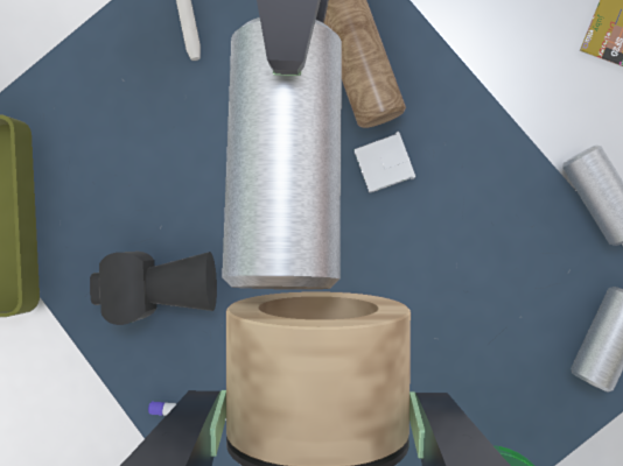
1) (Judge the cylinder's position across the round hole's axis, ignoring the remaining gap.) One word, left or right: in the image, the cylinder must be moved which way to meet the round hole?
right
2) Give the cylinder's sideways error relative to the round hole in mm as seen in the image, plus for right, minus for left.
-8.0 mm
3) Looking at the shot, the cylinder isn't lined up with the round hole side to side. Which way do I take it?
Right
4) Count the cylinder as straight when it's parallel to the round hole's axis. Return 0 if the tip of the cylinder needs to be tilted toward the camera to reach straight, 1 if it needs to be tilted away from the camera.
1
